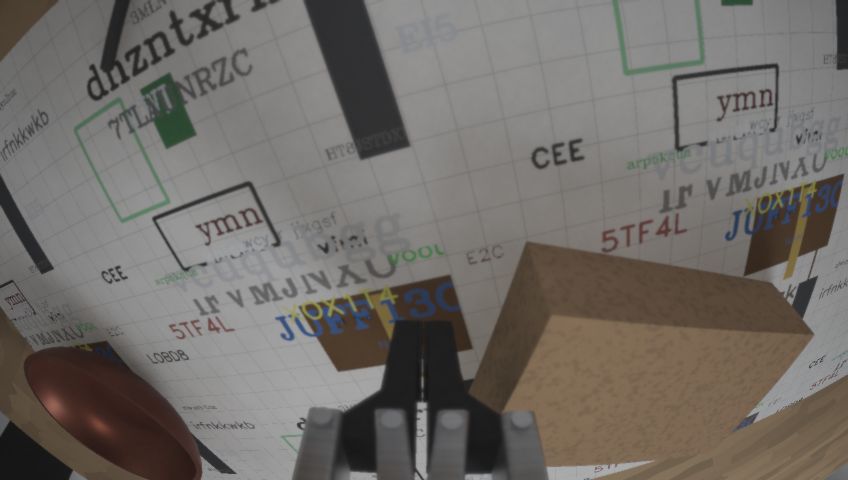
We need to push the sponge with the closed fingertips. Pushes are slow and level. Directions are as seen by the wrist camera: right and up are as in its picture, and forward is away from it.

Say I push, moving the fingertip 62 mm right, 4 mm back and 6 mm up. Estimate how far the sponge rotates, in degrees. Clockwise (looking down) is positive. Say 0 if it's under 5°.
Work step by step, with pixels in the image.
The push goes from [423, 342] to [628, 319].
In the image, it goes mostly right.
The center of mass is at [645, 374]. Projected to the push's height, it's at [643, 368].
The push's line passes above the center of mass.
Pushing right, above the center of mass, turns it clockwise.
Answer: 16

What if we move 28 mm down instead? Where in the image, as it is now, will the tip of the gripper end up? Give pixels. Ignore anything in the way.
[423, 430]

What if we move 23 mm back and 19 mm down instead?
[423, 437]

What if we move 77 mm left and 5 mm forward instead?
[193, 328]
